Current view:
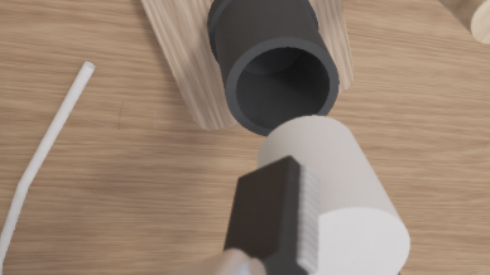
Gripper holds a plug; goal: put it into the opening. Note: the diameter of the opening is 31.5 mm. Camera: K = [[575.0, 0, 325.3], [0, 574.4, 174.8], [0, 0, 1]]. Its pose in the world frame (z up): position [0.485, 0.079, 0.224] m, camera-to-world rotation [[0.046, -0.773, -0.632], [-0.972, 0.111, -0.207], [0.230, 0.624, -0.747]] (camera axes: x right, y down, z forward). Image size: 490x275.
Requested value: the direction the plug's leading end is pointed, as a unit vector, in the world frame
[0.00, 0.00, -1.00]
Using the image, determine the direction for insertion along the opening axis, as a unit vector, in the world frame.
[0.00, 0.00, -1.00]
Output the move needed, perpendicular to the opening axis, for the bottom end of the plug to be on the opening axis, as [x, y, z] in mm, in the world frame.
[-0.1, 0.1, 0.0]
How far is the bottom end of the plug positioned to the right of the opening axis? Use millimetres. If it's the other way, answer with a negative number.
0.2
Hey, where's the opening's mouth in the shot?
[283, 90]
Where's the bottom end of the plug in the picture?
[307, 158]
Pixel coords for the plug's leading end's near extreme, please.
[294, 119]
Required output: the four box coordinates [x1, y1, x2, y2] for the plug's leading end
[257, 115, 356, 197]
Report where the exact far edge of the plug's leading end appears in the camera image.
[319, 193]
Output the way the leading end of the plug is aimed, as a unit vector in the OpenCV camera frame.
[-0.23, -0.62, 0.75]
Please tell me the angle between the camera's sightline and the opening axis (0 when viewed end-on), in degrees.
32°
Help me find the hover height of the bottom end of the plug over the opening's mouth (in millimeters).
37.6 mm
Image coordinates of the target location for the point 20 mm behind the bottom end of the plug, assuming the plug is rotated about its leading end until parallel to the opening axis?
[323, 205]
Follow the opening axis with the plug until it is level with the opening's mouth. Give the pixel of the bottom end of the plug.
[284, 90]
